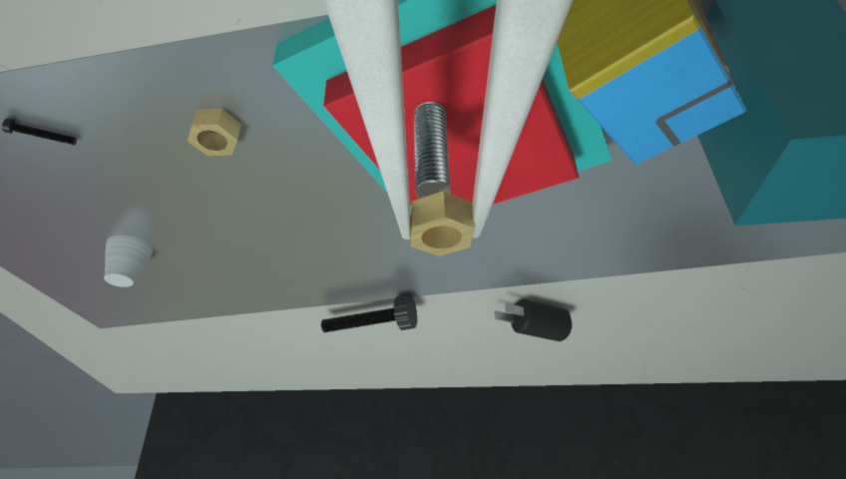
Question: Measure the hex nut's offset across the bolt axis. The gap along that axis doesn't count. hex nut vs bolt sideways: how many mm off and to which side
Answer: 2.3 mm, right

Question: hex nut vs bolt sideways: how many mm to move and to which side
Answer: 2.3 mm, left
